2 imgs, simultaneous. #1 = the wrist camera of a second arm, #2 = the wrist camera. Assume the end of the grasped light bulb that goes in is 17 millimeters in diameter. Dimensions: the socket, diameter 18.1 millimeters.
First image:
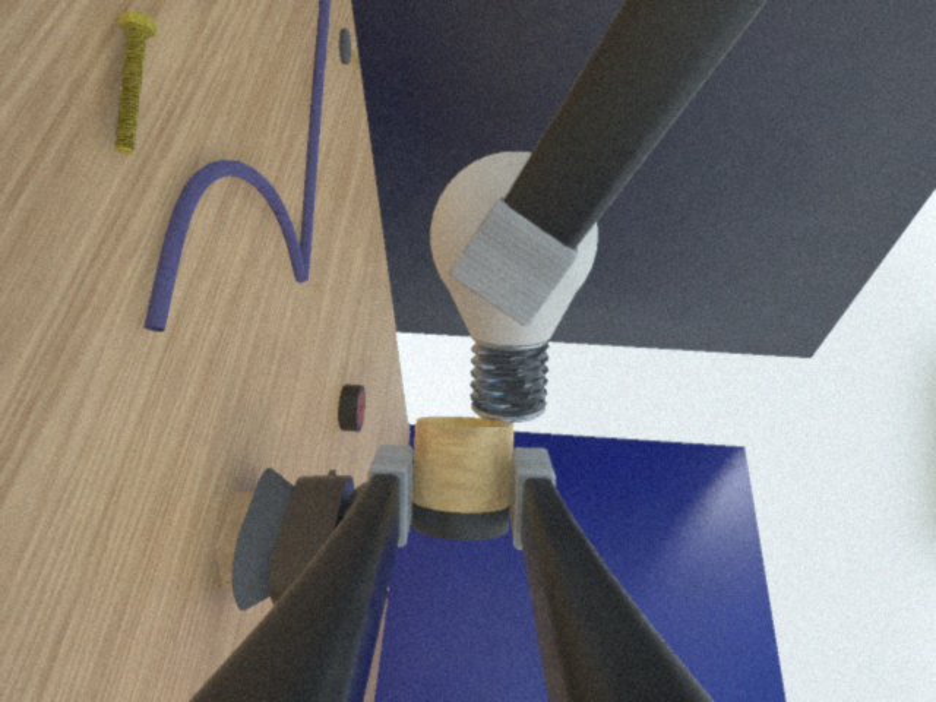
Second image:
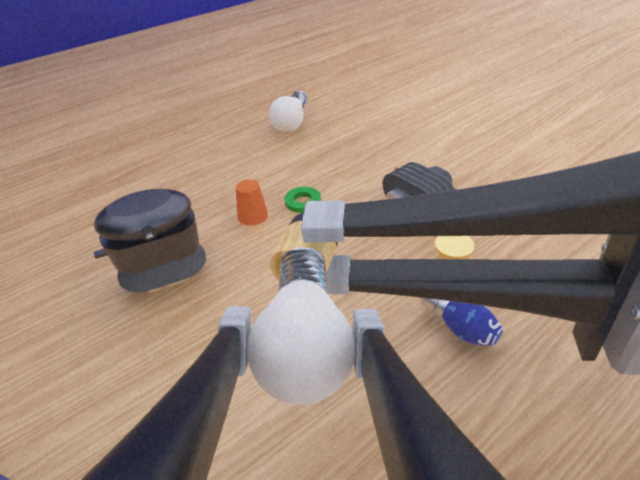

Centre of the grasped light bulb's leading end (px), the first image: (507, 409)
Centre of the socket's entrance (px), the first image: (464, 421)
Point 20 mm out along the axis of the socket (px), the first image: (469, 332)
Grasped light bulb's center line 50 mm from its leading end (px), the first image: (515, 172)
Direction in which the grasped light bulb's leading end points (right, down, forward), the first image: [-0.01, 0.96, 0.29]
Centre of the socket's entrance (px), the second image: (296, 271)
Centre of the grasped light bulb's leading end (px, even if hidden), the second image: (303, 262)
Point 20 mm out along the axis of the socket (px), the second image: (278, 310)
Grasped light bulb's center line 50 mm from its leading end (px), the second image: (300, 385)
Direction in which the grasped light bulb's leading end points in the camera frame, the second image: [-0.01, -0.68, 0.73]
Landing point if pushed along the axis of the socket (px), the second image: (306, 256)
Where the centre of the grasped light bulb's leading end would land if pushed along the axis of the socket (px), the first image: (507, 425)
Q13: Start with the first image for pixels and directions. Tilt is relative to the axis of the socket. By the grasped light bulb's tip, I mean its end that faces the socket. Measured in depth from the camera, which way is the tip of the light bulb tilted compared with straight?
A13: Away from the camera
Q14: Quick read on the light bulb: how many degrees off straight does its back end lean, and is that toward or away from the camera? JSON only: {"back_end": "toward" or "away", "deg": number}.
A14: {"back_end": "toward", "deg": 17}
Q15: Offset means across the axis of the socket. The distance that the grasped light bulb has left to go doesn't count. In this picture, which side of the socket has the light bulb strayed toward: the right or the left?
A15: It has strayed toward the right.
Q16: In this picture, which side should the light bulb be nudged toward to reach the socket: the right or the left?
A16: It should be nudged toward the left.
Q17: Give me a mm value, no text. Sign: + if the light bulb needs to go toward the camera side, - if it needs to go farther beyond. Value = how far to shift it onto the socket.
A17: -4.9
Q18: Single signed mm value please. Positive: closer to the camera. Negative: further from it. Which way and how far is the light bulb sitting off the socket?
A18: 4.9
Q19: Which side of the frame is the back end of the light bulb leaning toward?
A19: Left
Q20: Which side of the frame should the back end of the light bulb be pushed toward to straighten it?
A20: Right
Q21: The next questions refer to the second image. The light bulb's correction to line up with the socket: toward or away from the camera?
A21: Away
